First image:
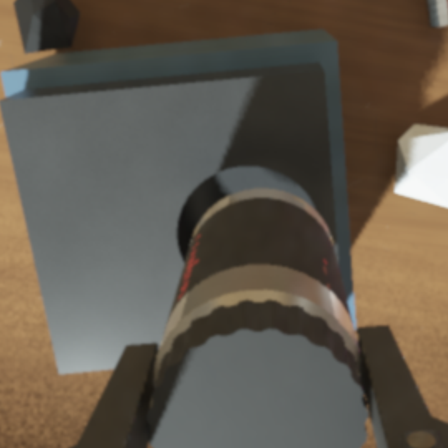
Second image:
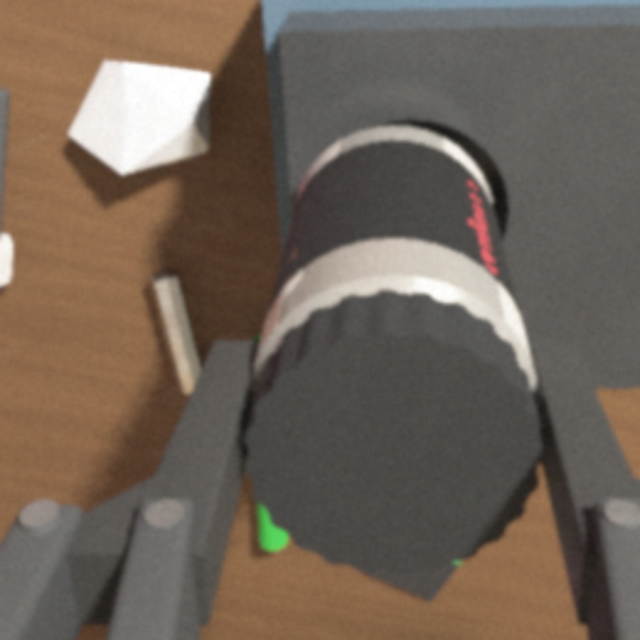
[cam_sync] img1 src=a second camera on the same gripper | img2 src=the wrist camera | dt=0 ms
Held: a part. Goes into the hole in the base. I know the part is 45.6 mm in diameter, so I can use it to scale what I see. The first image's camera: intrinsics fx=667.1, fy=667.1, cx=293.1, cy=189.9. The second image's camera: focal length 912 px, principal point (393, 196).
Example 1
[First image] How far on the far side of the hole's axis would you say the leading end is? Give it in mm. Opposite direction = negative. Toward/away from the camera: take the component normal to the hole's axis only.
2.7
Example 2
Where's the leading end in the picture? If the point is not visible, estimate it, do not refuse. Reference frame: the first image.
(262, 254)
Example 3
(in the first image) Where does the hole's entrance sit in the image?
(249, 235)
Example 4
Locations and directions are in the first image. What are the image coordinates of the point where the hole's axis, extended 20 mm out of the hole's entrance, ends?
(247, 259)
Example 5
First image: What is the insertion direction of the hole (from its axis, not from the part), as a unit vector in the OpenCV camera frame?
[-0.04, -0.30, 0.95]
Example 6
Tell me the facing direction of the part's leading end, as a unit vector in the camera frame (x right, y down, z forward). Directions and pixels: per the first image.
[-0.04, -0.30, 0.95]
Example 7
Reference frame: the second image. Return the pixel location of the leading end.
(393, 216)
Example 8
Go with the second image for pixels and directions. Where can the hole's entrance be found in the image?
(411, 213)
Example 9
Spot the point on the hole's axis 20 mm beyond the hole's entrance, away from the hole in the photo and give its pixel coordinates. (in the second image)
(412, 249)
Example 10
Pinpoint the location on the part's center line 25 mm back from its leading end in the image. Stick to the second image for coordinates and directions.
(393, 266)
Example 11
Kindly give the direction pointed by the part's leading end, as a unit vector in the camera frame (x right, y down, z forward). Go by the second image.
[0.00, -0.39, 0.92]
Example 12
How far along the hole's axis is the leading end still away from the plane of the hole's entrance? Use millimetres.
9.3 mm
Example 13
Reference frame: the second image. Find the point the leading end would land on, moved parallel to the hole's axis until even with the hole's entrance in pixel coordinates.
(393, 201)
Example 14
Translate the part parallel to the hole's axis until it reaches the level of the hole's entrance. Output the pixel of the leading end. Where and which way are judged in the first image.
(262, 243)
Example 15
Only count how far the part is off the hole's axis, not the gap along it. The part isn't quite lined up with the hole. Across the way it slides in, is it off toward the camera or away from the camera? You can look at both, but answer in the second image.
toward
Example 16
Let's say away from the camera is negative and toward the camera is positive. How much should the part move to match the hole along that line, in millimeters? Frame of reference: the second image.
-3.3 mm
